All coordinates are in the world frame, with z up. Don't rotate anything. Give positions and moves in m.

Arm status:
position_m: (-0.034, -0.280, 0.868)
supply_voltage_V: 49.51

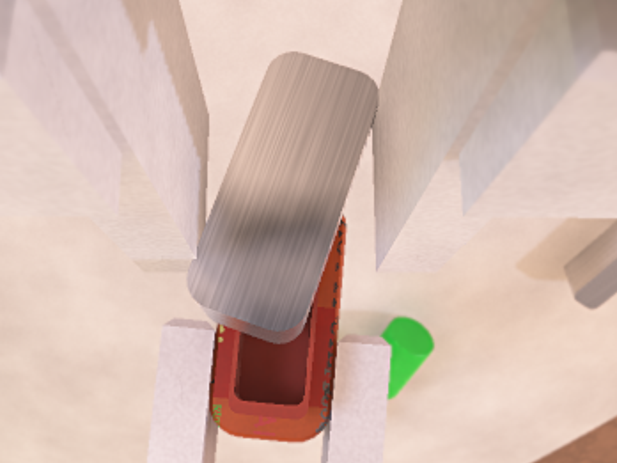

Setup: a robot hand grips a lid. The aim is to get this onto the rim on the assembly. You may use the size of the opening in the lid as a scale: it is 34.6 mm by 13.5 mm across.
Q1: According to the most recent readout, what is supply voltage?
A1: 49.51 V
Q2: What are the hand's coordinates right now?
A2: (-0.034, -0.280, 0.868)
